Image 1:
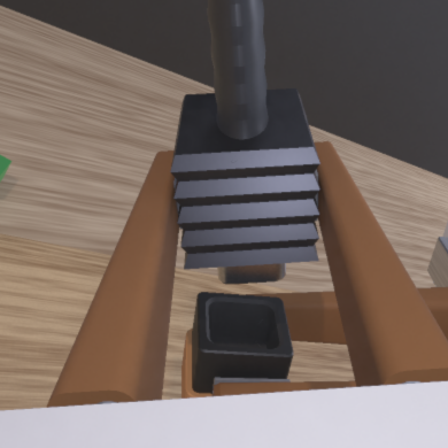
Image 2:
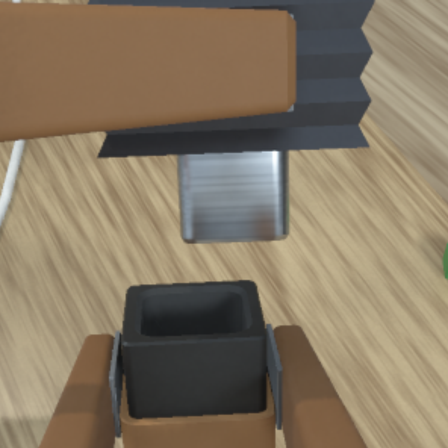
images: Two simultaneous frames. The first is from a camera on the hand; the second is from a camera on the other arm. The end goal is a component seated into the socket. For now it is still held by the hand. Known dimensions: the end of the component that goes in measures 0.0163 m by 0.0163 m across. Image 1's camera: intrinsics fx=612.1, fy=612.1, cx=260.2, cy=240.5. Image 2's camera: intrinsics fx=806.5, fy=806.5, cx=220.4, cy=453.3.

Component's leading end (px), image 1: (251, 264)
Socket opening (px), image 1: (243, 321)
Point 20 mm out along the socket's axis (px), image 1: (256, 255)
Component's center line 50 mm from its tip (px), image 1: (239, 63)
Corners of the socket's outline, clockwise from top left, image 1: (208, 297), (273, 302), (281, 347), (210, 342)
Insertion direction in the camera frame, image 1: [-0.17, 0.84, 0.52]
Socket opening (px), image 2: (192, 309)
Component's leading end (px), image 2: (234, 234)
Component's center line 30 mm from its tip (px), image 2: (228, 17)
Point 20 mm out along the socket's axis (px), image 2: (186, 187)
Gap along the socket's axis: 12.5 mm
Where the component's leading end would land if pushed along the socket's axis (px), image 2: (236, 308)
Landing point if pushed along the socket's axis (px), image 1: (243, 303)

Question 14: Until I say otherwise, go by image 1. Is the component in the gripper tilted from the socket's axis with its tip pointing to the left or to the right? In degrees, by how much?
Right, 12°

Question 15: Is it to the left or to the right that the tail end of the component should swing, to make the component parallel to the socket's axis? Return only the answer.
Right

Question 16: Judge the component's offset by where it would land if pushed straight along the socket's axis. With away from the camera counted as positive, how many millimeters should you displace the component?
-7.1 mm

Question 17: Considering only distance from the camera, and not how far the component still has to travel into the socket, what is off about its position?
It is too far from the camera

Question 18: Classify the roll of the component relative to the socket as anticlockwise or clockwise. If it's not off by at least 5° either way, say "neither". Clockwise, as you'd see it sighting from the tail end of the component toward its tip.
neither

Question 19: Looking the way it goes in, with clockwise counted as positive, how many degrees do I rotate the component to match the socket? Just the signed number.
-3

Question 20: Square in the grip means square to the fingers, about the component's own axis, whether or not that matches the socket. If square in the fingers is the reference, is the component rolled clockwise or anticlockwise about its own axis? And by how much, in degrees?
0°

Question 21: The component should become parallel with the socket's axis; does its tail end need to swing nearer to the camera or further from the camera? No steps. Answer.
Further

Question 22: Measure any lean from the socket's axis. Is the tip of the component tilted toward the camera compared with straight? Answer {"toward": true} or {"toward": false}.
{"toward": false}
